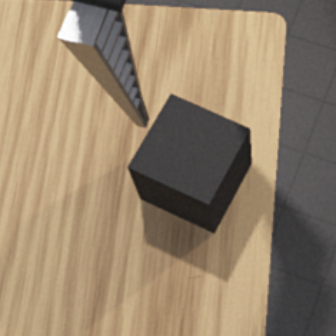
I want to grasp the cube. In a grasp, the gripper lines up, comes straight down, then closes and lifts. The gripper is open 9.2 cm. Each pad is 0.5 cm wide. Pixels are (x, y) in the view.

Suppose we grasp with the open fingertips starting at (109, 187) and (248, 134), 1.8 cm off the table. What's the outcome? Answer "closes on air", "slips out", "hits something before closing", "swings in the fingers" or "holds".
slips out
